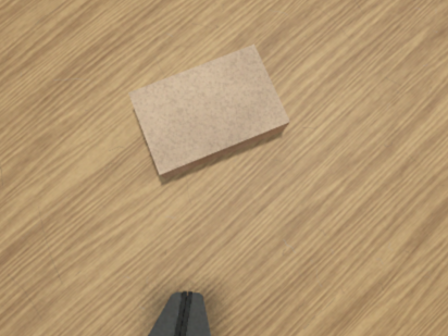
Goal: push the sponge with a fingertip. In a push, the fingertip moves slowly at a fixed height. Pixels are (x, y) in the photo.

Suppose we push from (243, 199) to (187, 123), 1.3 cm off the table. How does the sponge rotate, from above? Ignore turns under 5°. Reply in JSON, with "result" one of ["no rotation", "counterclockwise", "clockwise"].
{"result": "clockwise"}
